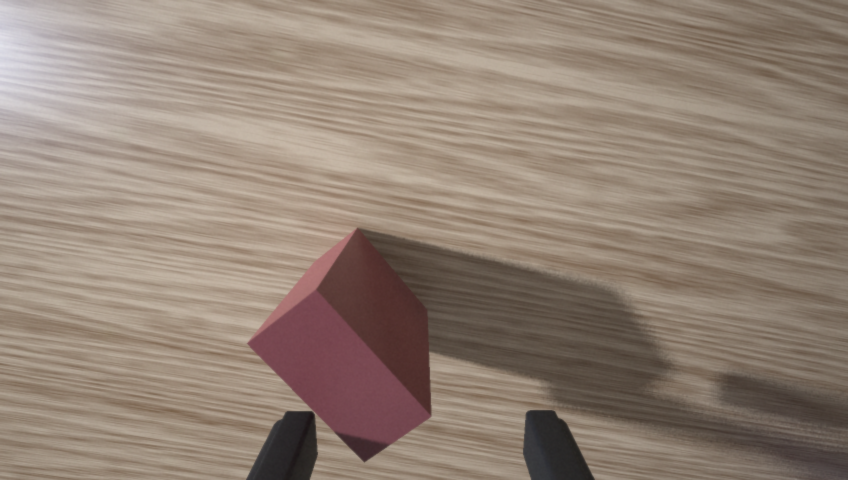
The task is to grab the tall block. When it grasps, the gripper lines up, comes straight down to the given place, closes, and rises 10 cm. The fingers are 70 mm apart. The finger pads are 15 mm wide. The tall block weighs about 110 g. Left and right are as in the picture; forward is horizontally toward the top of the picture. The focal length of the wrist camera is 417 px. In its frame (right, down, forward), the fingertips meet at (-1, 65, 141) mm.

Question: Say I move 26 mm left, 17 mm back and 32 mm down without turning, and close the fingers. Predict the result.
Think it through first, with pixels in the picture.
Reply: Open fingertips: (274, 416) and (440, 416)
Their height above the table: 43 mm
Way in: clear.
Between the pads: nothing. They close 5 mm to the side of it.
Answer: The fingers miss it, and close on air.
